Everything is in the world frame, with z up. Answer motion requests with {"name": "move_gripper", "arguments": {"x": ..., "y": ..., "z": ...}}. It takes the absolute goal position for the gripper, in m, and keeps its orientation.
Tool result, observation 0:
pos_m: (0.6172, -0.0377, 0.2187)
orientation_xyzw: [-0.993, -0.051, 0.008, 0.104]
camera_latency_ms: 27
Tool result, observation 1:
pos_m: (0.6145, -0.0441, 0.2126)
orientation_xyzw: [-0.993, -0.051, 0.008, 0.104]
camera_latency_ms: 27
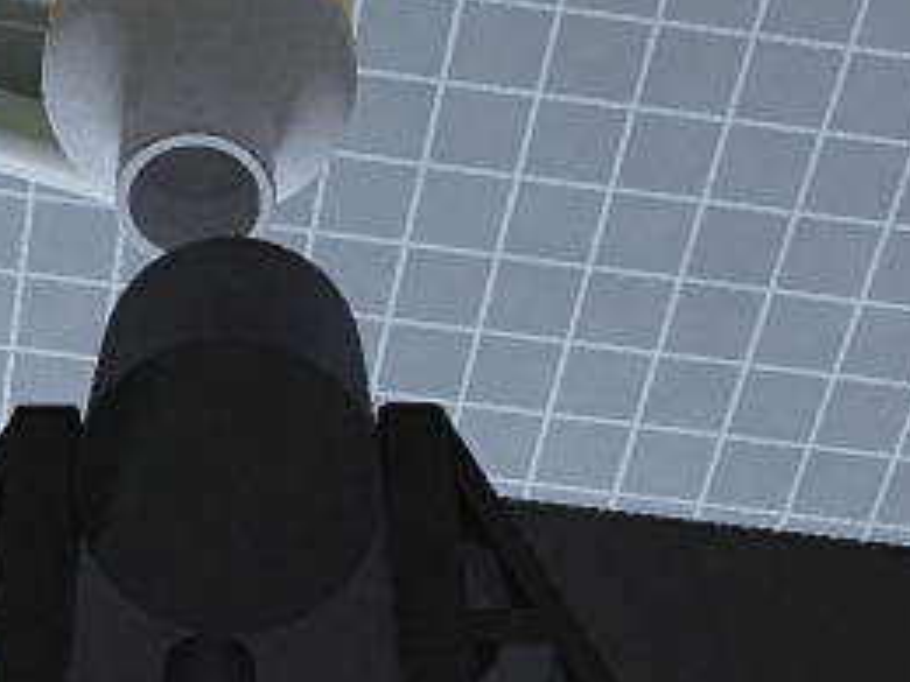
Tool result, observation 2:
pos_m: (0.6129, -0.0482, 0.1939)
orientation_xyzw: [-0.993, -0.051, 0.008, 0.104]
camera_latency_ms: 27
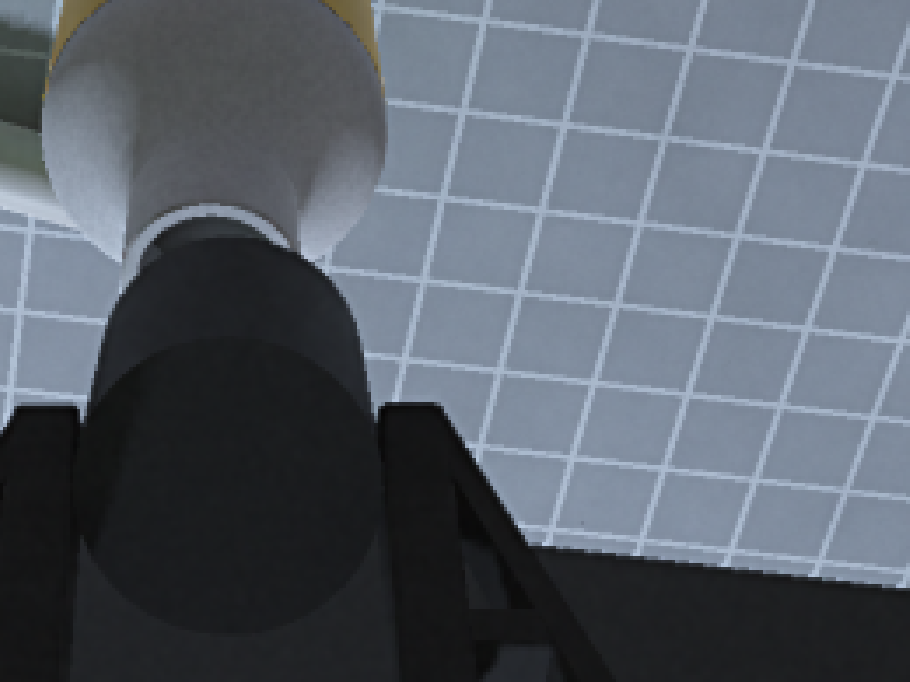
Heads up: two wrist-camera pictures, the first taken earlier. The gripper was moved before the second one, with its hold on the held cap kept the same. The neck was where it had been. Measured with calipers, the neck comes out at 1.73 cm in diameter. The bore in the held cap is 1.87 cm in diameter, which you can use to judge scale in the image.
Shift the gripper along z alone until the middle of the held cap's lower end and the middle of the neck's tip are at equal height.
{"name": "move_gripper", "arguments": {"x": 0.6129, "y": -0.0482, "z": 0.1810}}

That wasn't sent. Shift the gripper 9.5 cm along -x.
{"name": "move_gripper", "arguments": {"x": 0.5179, "y": -0.0482, "z": 0.1939}}
